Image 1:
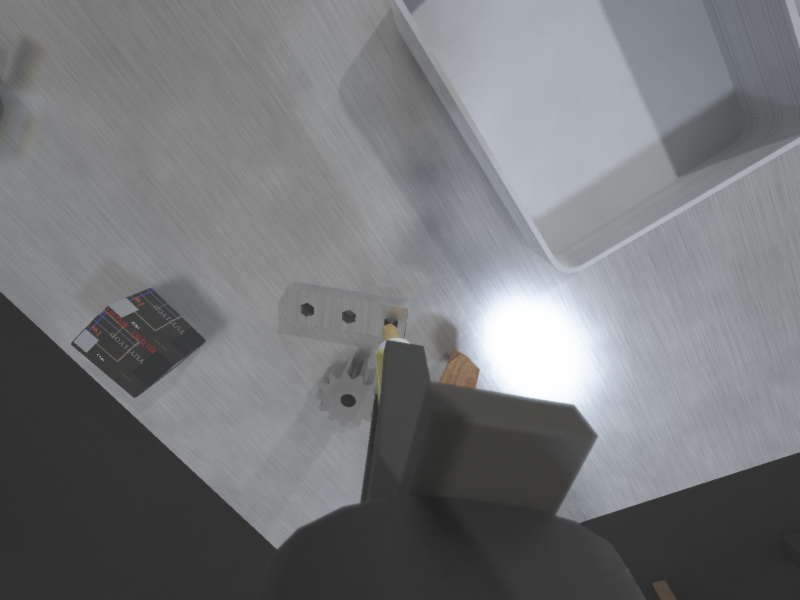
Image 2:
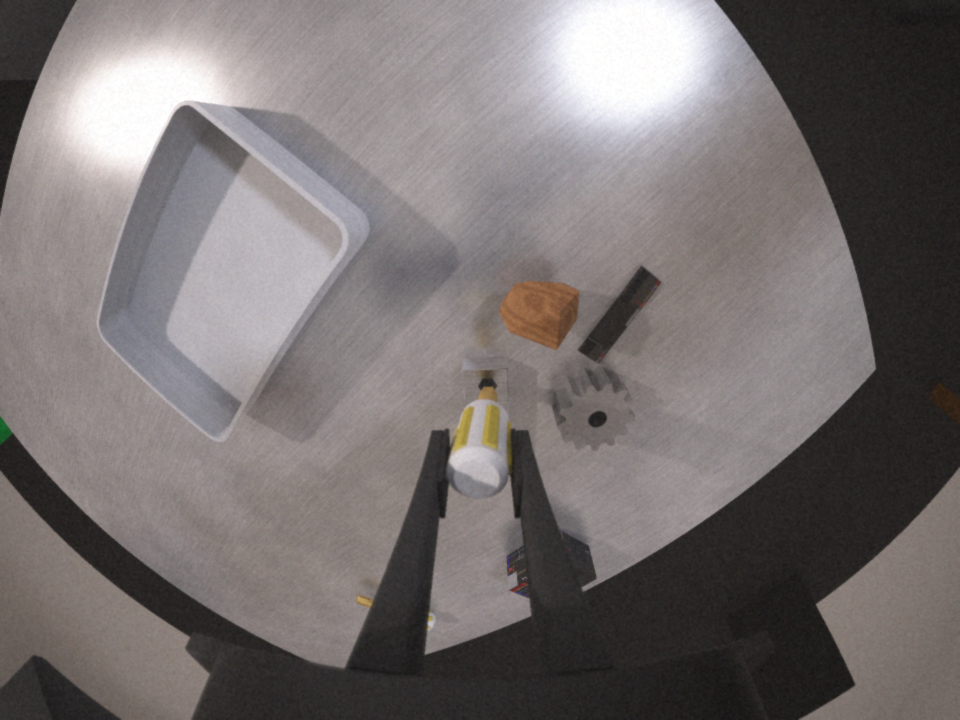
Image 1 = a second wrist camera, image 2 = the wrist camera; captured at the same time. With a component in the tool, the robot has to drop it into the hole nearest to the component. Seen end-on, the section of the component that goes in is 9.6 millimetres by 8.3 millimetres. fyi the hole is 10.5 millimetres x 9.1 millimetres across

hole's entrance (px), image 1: (390, 323)
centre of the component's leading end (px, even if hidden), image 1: (389, 329)
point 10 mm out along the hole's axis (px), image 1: (389, 330)
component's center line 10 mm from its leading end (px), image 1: (390, 336)
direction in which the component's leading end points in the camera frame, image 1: [-0.12, -0.32, 0.94]
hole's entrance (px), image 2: (487, 385)
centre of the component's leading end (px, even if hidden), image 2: (488, 394)
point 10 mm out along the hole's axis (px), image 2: (488, 395)
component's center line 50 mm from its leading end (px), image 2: (482, 438)
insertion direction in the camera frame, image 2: [0.00, -0.45, 0.90]
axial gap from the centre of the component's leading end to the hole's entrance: 8.6 mm
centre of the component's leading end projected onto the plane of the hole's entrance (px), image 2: (488, 385)
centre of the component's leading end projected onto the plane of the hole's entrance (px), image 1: (390, 324)
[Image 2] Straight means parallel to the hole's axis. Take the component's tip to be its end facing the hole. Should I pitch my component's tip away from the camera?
No.
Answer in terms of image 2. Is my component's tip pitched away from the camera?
Yes.
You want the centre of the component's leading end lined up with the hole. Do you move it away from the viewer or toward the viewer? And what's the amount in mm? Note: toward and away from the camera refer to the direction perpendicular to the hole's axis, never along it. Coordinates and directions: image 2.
away, 0.1 mm
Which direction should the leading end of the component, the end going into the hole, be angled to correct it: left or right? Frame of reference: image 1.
right
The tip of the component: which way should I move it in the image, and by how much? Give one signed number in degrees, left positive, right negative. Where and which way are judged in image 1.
-11°
